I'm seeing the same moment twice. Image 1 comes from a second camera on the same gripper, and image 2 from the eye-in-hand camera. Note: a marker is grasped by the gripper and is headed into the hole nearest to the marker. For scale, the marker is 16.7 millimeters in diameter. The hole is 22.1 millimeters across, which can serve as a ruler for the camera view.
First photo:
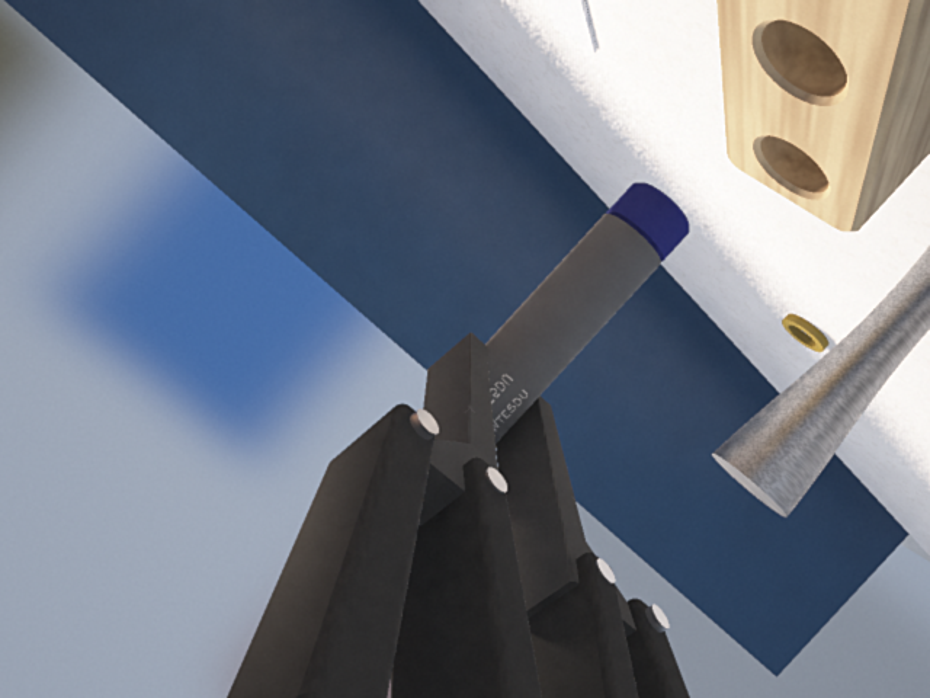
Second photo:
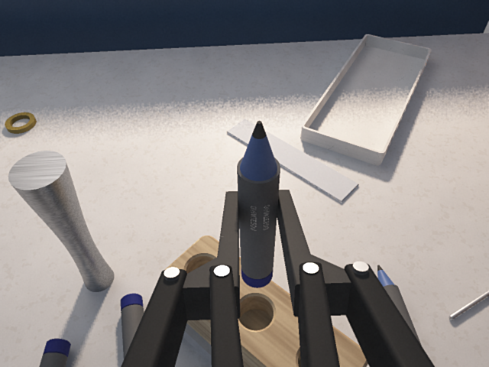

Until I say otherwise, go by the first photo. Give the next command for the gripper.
It's lined up and straight, so slide it straight in.
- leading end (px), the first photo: (663, 205)
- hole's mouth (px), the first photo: (798, 64)
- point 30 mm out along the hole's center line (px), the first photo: (706, 164)
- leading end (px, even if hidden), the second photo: (257, 274)
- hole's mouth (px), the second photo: (255, 311)
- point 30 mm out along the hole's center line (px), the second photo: (255, 287)
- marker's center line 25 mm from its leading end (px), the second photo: (257, 248)
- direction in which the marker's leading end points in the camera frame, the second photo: [0.02, 0.67, 0.74]
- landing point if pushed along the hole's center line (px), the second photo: (256, 310)
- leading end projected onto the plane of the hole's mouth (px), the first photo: (794, 62)
